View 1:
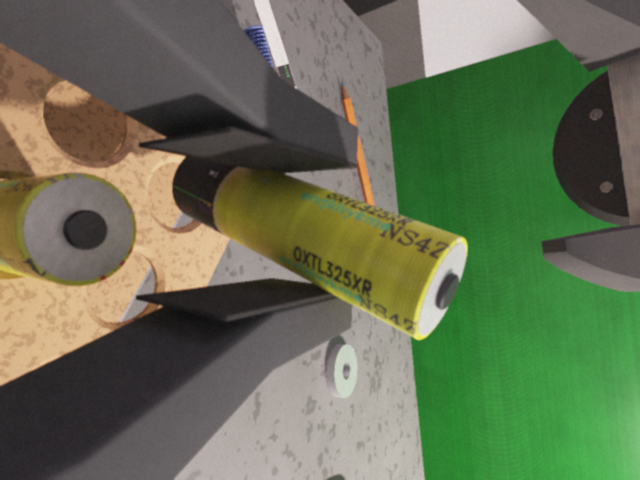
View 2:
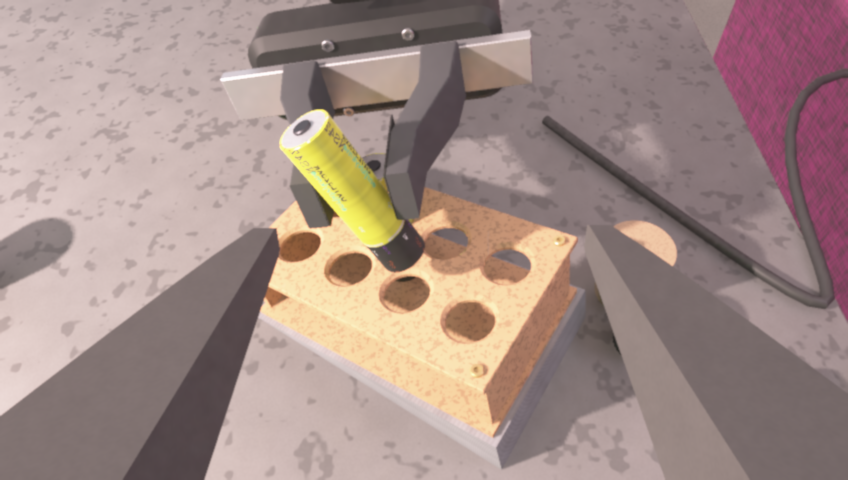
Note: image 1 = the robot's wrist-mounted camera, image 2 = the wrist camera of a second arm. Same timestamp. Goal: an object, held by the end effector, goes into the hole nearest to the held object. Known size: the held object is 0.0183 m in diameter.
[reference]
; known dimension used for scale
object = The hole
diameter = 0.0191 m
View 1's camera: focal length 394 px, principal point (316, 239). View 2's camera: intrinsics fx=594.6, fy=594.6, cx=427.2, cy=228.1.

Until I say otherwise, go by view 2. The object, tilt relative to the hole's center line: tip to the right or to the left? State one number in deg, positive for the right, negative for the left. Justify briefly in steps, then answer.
Tip at (404, 253)
50 mm back along its center line: (330, 162)
If it were straight, that would be at (373, 153)
The difference has a component of 44.6 px to the left
At about 3.09 px/mm, that's 44.6 / 3.09 = 14.4 mm
Its rear end leans asin(14.4 / 50) = 17° that way, so its tip points to the right
Answer: 17
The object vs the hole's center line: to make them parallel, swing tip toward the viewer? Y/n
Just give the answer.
no
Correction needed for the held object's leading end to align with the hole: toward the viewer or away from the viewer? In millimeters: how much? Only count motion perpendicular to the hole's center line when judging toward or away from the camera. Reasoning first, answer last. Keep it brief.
View 2: tip at (404, 253), hole at (406, 290)
View 1: tip at (203, 183), hole at (180, 195)
Let g be the gap along the axis, d the offset away from view 2's camera, and s the offset to the right in view 2
s ≈ 3.6 mm
In view 2 it looks 13.4 mm out along the axis: 0.63 g + 0.78 d - 0.01 s = 13.4
In view 1 it looks 5.7 mm out along the axis: 0.59 g - 0.79 d - 0.14 s = 5.7
Solving: g = 16.1 mm, d = 4.2 mm
Answer: toward, 4.2 mm
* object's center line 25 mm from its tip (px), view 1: (272, 214)
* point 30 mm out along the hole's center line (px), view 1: (256, 192)
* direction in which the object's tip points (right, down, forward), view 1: [-0.76, -0.35, 0.55]
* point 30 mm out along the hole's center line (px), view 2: (389, 240)
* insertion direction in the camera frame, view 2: [0.17, 0.68, 0.72]
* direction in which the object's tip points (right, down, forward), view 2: [0.46, 0.62, 0.63]
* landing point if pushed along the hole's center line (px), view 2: (412, 279)
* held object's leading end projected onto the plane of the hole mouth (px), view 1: (165, 185)
